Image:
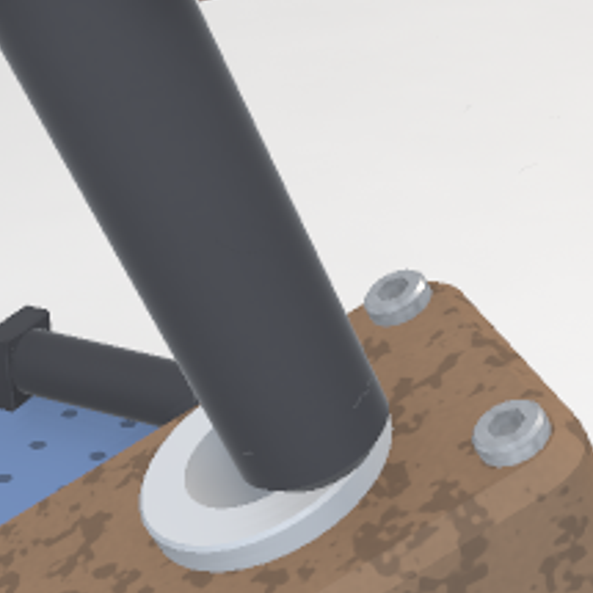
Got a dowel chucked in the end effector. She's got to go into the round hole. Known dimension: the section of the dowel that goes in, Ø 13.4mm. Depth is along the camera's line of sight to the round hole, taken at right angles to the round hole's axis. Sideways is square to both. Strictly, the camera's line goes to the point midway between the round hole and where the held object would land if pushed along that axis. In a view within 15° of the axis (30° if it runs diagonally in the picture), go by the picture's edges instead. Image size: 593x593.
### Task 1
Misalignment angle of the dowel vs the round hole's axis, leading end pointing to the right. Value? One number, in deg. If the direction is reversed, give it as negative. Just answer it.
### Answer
-3

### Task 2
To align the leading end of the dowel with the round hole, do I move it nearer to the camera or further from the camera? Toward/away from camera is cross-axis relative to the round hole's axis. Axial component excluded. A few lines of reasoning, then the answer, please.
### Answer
Leading end at x=322, y=453, round hole at x=255, y=449
Gap along the axis ≈ 1.3 mm
Pushed straight in, it lands at x=328, y=464
Its miss has a component of 50.9 px nearer to the camera
Scale that way ≈ 6.75 px/mm
Offset = 50.9 / 6.75 = 7.5 mm
Final answer: Further

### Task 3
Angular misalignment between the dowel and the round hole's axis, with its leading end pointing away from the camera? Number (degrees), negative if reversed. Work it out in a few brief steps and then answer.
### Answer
If it were straight, the dowel would be seen about 55° from end-on
It's seen about 58° from end-on
Its back end leans 58 - 55 = 3° further from the camera, so its leading end points nearer to the camera
Final answer: -3
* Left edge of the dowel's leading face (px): x=272, y=481
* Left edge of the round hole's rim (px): x=186, y=491
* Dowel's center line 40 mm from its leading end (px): x=91, y=10
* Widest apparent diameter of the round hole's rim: 160 px
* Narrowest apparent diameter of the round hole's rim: 89 px
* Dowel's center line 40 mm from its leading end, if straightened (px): x=71, y=31
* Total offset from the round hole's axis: 8.8 mm
